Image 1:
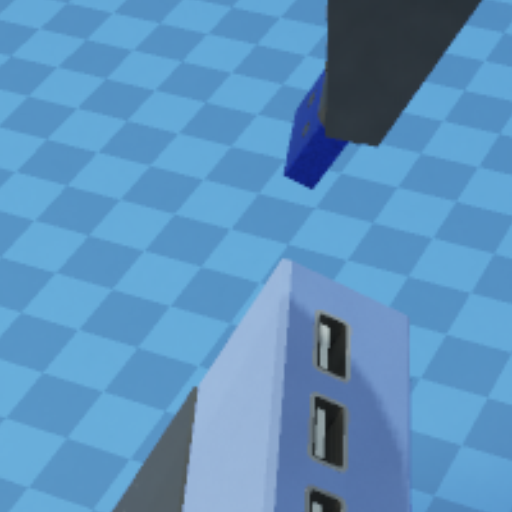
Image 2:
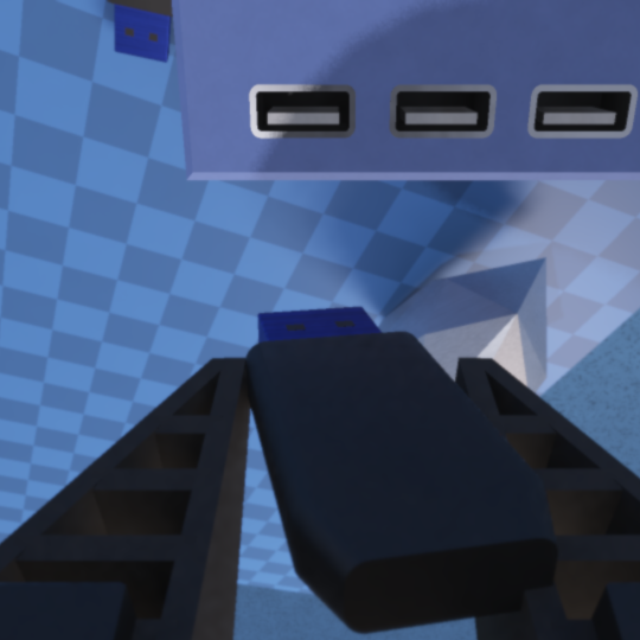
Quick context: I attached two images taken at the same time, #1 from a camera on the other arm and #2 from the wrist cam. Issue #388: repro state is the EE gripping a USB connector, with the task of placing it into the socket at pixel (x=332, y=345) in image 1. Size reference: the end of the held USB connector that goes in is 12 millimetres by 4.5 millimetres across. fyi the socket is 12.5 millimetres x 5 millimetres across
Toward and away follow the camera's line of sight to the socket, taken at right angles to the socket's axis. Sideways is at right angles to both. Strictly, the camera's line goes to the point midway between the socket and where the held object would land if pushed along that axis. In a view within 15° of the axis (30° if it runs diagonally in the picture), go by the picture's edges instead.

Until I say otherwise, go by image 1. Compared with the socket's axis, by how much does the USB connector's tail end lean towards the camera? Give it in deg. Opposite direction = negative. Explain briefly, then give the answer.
Tip at (303, 150)
10 mm back along its center line: (340, 99)
If it were straight, that would be at (341, 89)
The difference has a component of 7.6 px nearer to the camera
At about 3.85 px/mm, that's 7.6 / 3.85 = 2.0 mm
Its tail end leans asin(2.0 / 10) = 12° that way, so its tip points further from the camera
=> 12

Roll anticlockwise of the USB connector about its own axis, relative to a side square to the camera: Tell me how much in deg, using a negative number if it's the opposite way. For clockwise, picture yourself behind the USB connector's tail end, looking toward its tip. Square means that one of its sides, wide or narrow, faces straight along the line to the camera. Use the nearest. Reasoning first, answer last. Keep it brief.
Across its tip, its midline runs from (288, 142) to (318, 157)
Square to the camera, that would run from (290, 139) to (317, 161)
So it's rolled about 18° anticlockwise
=> 18

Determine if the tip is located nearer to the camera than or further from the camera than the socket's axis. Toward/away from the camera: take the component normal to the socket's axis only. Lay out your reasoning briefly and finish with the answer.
Tip at (303, 150), socket at (332, 345)
Gap along the axis ≈ 28.1 mm
Pushed straight in, it lands at (211, 297)
Its miss has a component of 32.1 px nearer to the camera
Scale that way ≈ 3.98 px/mm
Offset = 32.1 / 3.98 = 8.1 mm
=> nearer

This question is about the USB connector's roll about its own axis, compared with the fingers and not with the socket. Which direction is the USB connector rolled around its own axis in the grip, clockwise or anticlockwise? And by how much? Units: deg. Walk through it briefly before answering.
Across its tip, its midline runs from (288, 142) to (318, 157)
Square in the fingers, that would run from (288, 142) to (318, 157)
So it's rolled about 0°
=> 0 degrees
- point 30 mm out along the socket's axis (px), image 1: (441, 199)
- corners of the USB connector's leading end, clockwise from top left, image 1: (295, 109), (324, 125), (312, 191), (282, 176)
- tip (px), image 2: (310, 327)
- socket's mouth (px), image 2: (302, 111)
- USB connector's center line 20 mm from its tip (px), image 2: (351, 402)
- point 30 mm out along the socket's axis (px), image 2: (292, 137)
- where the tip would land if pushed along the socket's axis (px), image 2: (315, 262)
